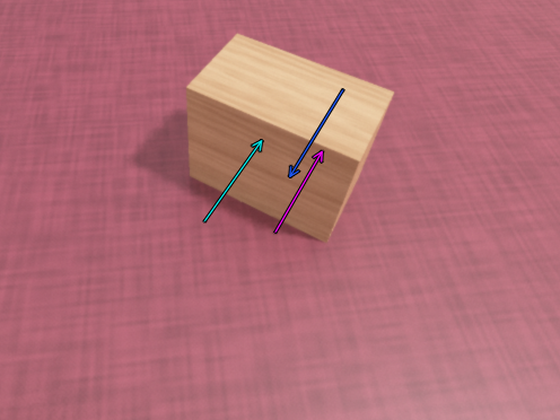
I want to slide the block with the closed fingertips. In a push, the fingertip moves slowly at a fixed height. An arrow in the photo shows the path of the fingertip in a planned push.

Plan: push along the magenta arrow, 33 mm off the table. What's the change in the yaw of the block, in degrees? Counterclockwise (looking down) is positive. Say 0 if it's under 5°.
22
